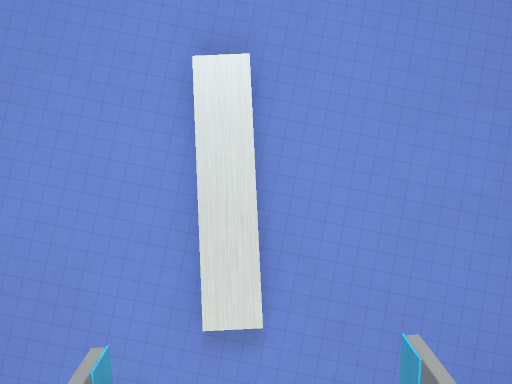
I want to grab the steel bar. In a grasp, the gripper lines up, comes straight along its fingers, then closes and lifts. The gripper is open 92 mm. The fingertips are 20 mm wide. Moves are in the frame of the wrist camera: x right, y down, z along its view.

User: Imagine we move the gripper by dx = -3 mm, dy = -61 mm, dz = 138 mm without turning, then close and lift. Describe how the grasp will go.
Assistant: It's held firmly, and lifts cleanly.
